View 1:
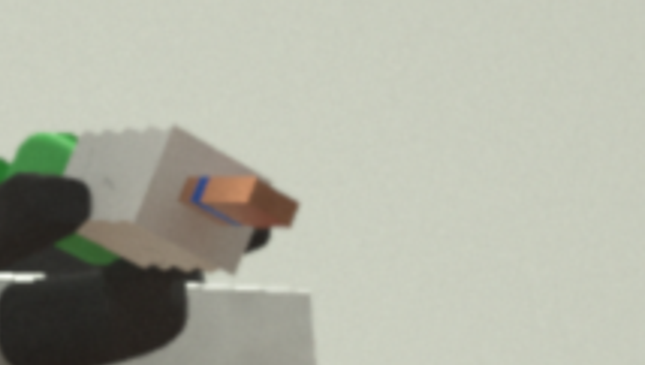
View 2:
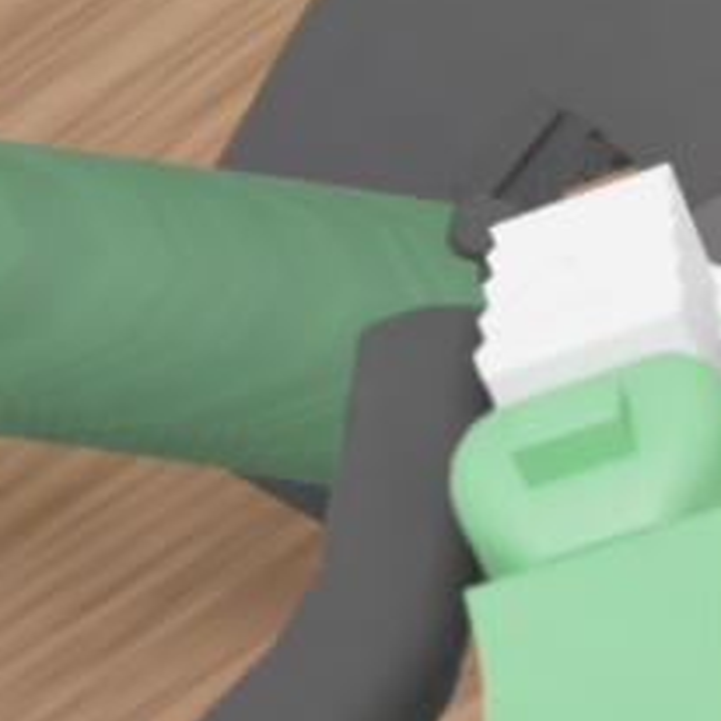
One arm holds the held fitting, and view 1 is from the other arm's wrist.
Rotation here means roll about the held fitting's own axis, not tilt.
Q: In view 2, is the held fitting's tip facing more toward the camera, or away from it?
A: away

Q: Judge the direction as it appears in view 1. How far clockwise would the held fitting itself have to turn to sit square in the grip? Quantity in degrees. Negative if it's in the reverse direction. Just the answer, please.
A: -21

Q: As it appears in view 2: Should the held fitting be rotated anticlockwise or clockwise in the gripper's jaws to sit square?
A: clockwise
